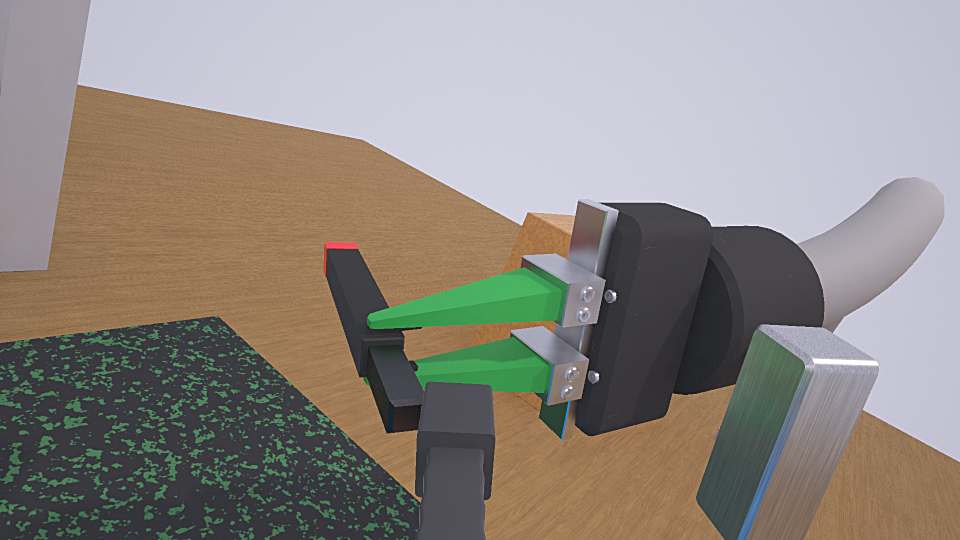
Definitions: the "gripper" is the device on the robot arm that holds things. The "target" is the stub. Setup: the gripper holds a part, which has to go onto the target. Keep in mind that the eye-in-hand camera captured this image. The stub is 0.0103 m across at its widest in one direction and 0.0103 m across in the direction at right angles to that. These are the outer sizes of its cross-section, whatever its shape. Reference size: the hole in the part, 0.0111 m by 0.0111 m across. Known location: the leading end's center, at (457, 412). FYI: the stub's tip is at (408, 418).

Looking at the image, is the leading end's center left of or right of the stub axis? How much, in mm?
right, 12.3 mm
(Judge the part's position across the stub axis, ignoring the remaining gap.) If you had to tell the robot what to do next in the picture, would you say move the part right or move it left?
I'd say move it left.
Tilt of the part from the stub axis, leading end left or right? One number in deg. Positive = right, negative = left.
17
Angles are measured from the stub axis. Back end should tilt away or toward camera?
away
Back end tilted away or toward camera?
toward
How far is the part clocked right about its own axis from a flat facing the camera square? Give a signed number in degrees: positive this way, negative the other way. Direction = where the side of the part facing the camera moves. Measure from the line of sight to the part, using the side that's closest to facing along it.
0
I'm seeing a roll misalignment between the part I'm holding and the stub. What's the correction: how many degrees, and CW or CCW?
3° CW
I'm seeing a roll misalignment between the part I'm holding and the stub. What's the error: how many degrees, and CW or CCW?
3° CCW
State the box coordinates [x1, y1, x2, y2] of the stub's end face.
[392, 404, 423, 431]
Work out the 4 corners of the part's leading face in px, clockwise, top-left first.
(425, 380), (492, 384), (488, 442), (423, 439)
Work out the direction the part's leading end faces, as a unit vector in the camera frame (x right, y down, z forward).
[-0.01, -0.29, 0.96]
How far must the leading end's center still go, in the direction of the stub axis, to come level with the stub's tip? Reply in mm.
4.4 mm
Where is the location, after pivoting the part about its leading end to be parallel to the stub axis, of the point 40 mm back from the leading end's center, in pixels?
(518, 520)
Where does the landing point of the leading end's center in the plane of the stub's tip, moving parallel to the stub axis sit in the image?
(452, 403)
